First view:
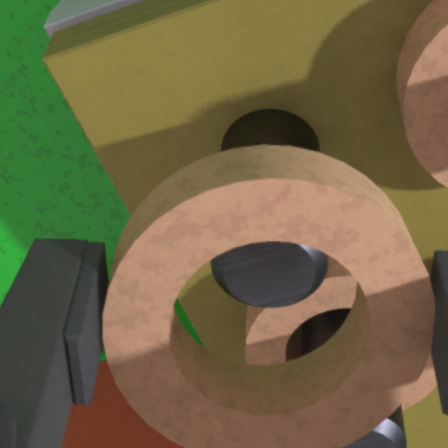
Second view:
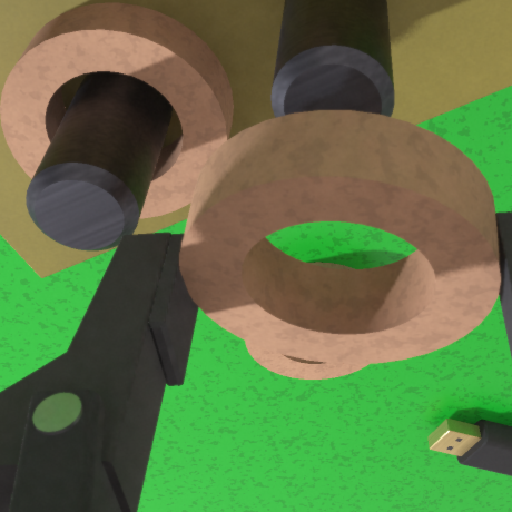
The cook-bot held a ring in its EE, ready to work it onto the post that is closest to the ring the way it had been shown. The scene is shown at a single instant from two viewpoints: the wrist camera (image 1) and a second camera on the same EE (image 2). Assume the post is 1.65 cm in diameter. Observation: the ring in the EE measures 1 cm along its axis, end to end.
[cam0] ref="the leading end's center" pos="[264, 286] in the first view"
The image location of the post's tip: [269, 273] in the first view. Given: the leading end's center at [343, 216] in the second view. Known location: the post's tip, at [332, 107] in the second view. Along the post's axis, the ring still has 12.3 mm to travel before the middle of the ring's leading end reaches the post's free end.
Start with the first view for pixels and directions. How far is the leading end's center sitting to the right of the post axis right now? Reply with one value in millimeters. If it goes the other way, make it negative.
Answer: -1

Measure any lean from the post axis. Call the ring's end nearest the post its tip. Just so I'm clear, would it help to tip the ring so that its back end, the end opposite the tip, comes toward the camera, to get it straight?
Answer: No

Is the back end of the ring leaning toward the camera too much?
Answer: Yes

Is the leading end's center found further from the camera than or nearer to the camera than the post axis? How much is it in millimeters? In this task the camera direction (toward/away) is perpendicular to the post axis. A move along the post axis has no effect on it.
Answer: nearer, 9 mm

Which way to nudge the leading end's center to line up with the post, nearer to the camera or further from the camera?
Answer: further

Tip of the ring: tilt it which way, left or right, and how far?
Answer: 4° to the right

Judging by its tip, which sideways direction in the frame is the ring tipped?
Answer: Left

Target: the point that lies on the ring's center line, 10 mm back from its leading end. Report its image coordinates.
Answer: [270, 331]

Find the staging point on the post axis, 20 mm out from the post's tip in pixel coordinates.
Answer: [268, 382]

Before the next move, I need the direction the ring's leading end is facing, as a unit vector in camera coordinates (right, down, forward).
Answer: [-0.05, -0.38, 0.92]

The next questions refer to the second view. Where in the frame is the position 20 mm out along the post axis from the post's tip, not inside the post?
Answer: [329, 200]

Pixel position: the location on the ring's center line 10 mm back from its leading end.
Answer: [338, 282]

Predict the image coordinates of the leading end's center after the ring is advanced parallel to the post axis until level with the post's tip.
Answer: [343, 159]

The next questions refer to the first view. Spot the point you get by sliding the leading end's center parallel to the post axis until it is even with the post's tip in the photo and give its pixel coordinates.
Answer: [265, 224]

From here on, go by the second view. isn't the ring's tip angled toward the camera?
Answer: yes

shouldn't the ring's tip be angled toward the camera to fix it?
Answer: no

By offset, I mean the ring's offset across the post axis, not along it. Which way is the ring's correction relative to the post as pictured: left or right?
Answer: Left

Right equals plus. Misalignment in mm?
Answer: 2 mm
